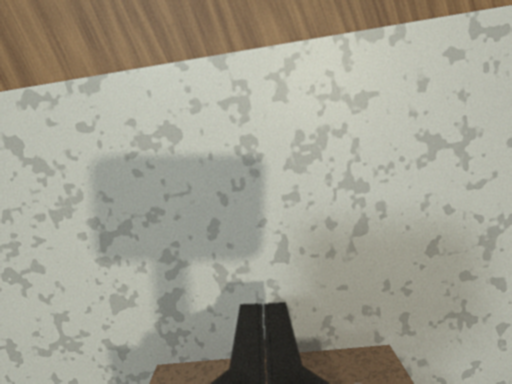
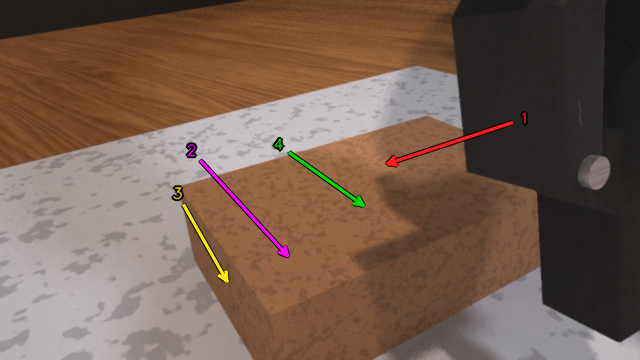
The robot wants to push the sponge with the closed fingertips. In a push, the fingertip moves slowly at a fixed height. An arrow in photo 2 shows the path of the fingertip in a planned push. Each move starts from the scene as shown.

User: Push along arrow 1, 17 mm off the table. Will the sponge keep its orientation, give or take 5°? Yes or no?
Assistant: No

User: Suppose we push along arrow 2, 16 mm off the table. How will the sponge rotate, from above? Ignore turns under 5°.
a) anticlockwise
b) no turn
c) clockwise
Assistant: a

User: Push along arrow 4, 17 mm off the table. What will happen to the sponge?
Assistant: It slides along with almost no turn.
